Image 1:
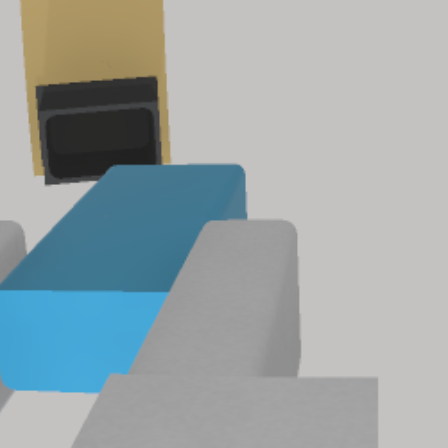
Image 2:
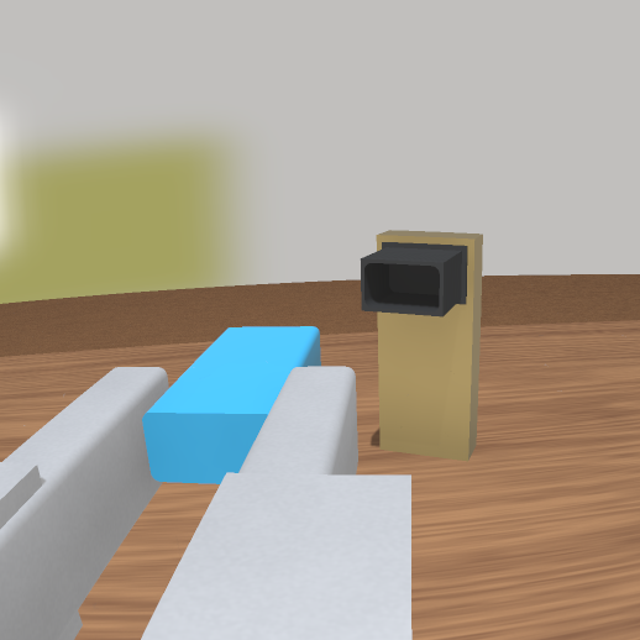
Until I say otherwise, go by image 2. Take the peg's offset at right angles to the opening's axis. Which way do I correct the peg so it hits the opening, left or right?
right

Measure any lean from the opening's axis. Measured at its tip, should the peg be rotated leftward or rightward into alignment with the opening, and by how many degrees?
Rightward, 17.3°

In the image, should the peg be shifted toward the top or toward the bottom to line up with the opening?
Toward the top

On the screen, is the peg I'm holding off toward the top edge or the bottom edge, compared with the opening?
bottom
